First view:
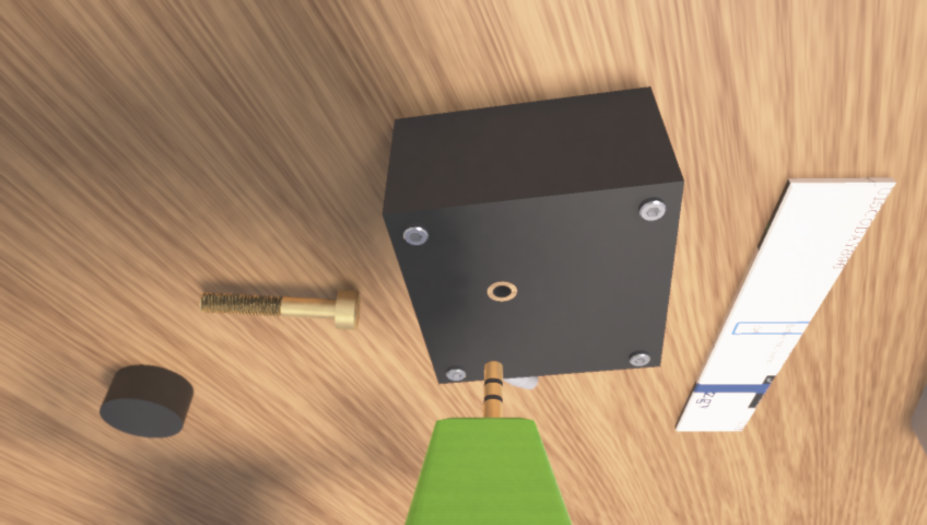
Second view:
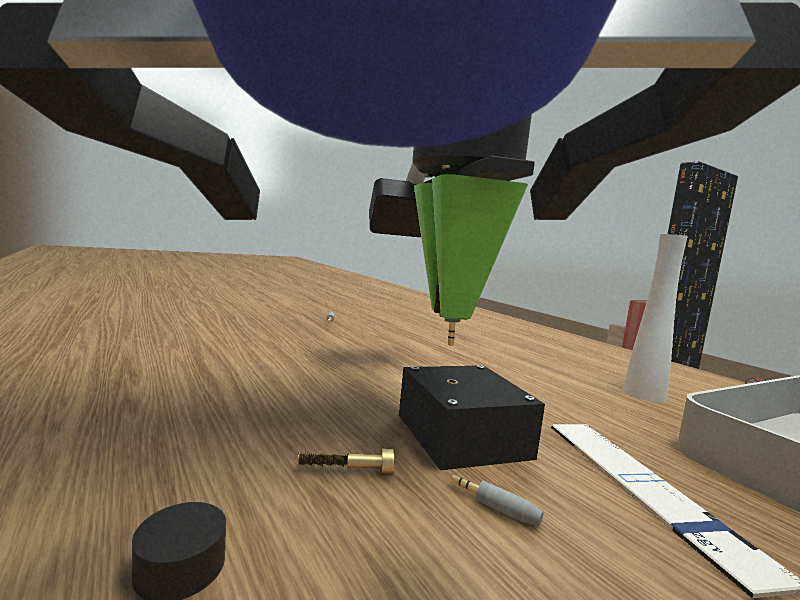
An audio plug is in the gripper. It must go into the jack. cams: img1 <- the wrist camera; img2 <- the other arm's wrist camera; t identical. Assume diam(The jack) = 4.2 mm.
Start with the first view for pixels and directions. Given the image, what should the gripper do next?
Swing the audio plug's back end 3° right, pivoting on its tip. Shift the audio plug 2 mm right and 3 mm farther from the camera. Then push it straight in.
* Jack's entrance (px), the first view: (502, 291)
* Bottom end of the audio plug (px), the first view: (493, 364)
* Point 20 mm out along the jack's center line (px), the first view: (505, 369)
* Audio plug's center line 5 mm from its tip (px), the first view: (493, 386)
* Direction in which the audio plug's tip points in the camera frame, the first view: [0.05, -0.73, 0.69]
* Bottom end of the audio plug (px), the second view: (450, 345)
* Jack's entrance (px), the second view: (452, 381)
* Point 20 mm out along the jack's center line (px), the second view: (456, 347)
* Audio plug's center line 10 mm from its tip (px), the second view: (451, 327)
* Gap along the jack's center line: 20 mm
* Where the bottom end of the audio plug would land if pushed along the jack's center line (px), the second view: (446, 379)
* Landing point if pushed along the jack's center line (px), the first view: (491, 283)

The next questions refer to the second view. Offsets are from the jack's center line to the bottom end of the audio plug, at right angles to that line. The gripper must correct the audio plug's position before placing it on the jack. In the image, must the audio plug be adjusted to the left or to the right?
To the right

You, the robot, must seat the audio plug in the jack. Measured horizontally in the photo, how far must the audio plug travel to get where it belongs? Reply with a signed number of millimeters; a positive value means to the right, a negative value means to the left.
+3 mm
